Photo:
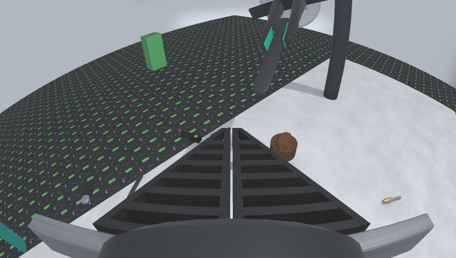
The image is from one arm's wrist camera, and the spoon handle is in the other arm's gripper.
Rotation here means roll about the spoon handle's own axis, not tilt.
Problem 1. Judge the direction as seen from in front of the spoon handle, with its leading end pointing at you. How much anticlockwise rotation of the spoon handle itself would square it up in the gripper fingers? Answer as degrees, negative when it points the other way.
22
